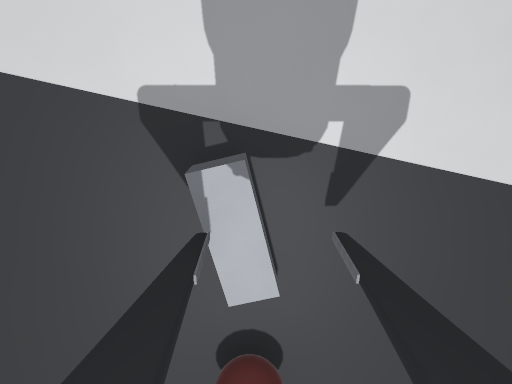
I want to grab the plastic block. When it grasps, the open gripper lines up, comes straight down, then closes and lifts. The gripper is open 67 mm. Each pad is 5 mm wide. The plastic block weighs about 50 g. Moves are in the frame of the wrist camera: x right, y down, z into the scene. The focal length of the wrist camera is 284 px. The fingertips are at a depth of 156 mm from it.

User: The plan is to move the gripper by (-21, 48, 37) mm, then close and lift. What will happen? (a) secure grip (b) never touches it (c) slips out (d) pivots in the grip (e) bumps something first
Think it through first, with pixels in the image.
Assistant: Open fingertips: (187, 297) and (285, 296)
Their height above the table: 4 mm
Way in: clear.
Between the pads: nothing. They close 3 mm to the side of it.
Answer: b
